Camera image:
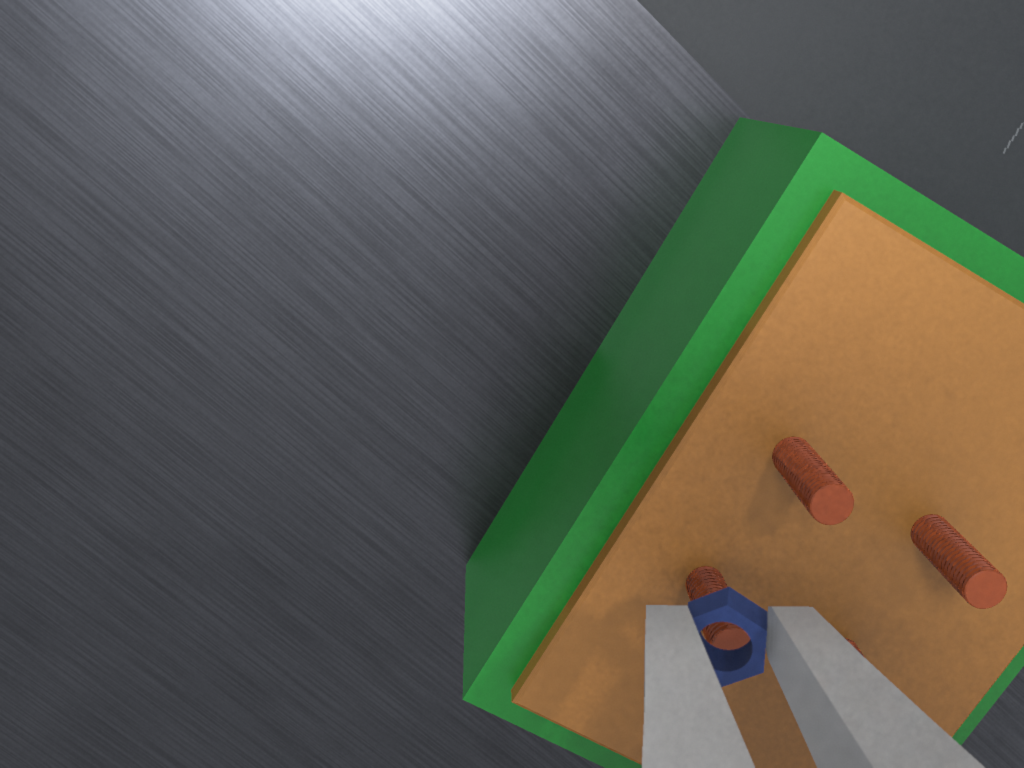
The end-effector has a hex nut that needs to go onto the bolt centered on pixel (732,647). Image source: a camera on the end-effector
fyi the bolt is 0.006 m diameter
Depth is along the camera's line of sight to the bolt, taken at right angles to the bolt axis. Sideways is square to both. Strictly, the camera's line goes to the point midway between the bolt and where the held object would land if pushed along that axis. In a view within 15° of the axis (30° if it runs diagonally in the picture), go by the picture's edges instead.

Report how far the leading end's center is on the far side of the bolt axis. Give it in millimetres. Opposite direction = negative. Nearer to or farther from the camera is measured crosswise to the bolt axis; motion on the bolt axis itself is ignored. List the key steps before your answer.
Leading end at [726, 625], bolt at [732, 647]
Gap along the axis ≈ 9.3 mm
Pushed straight on, it lands at [710, 590]
Its miss has a component of 61.3 px closer to the camera
Scale that way ≈ 6.64 px/mm
Offset = 61.3 / 6.64 = 9.2 mm
Final answer: -9.2
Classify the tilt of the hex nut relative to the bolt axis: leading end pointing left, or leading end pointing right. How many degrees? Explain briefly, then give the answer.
Leading end at [726, 625]
10 mm back along its center line: [721, 668]
If it were straight, that would be at [745, 669]
The difference has a component of 21.5 px left
At about 8.73 px/mm, that's 21.5 / 8.73 = 2.5 mm
Its rear end leans asin(2.5 / 10) = 14° that way, so its leading end points right
Final answer: Right, 14°
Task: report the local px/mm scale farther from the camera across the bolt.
6.5
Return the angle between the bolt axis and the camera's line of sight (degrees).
33°
